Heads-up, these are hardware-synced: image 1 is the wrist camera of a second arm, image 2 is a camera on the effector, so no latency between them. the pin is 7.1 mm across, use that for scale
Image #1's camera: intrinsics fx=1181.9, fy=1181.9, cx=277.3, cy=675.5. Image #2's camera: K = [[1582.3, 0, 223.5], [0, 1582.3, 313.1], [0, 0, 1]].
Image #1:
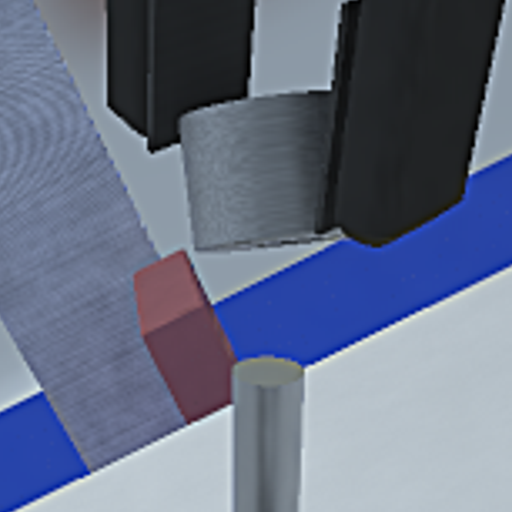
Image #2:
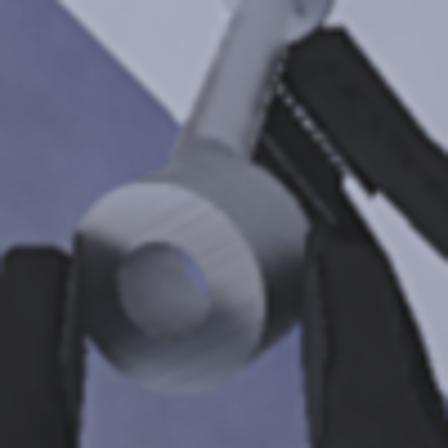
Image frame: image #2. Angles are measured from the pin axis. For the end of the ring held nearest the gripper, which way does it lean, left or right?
left

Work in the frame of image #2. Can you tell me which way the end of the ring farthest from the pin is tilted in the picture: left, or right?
Left
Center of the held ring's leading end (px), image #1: (294, 242)
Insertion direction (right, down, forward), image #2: [0.15, -0.51, 0.85]
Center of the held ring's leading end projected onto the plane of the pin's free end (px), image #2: (244, 186)
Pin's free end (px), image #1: (268, 371)
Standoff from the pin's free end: 13 mm
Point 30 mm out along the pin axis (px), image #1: (274, 24)
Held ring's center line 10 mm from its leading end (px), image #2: (167, 288)
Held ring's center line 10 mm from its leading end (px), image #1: (282, 119)
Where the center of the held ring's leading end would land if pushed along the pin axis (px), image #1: (290, 385)
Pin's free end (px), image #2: (205, 171)
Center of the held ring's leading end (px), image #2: (222, 254)

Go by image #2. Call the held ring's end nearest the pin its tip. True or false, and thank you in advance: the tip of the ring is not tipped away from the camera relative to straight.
False
